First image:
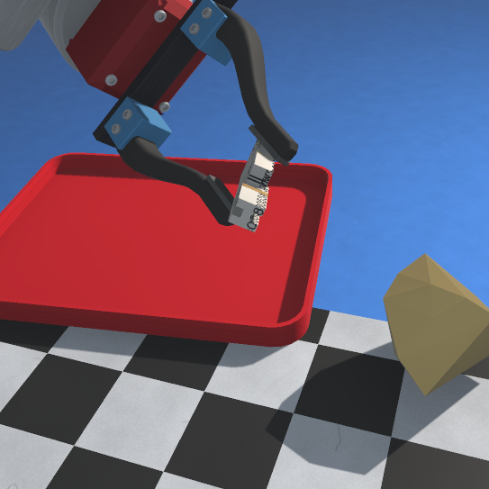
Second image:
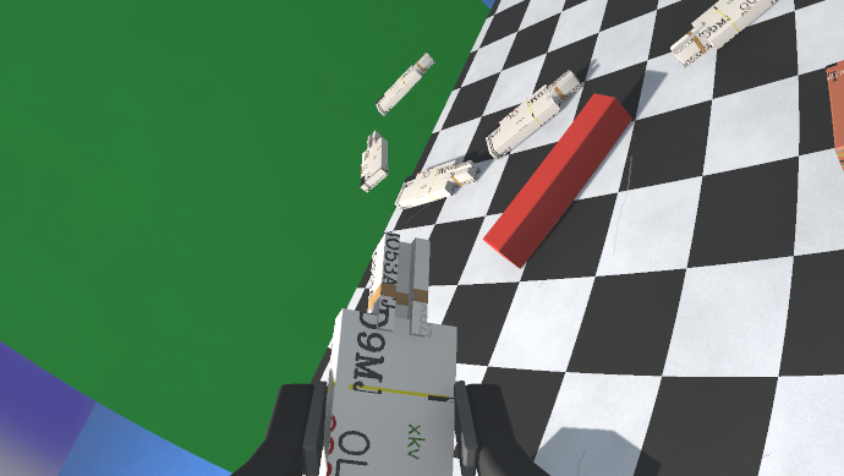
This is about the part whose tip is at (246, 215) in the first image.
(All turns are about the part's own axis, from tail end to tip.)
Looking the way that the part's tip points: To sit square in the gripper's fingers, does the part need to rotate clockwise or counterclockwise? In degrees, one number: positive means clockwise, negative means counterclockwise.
-17

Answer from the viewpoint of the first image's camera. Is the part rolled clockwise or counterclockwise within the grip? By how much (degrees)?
counterclockwise, 17°

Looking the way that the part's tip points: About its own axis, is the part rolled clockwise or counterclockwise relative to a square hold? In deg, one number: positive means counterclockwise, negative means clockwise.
-17

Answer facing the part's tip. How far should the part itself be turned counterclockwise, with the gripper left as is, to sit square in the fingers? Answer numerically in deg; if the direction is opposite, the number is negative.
-17
